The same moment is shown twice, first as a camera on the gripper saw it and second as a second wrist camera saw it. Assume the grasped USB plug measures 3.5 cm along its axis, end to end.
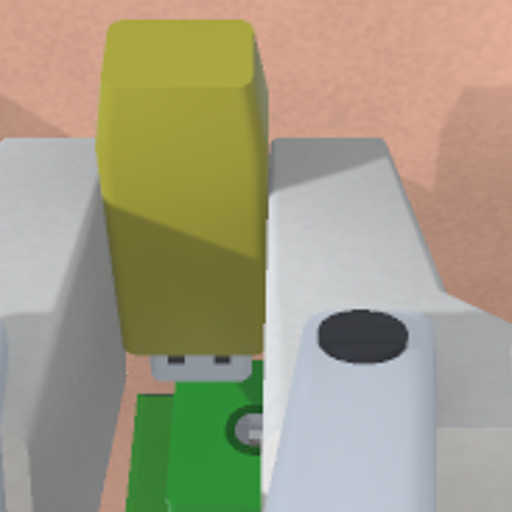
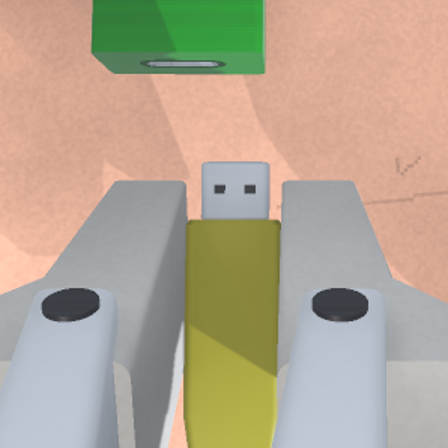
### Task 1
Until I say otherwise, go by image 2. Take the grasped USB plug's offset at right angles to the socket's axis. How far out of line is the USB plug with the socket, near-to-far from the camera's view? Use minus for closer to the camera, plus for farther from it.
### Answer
-2.9 mm
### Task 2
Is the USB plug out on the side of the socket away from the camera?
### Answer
No
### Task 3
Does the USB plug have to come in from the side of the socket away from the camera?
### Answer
No
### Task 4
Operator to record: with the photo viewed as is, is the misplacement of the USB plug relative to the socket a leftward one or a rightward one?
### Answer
Rightward
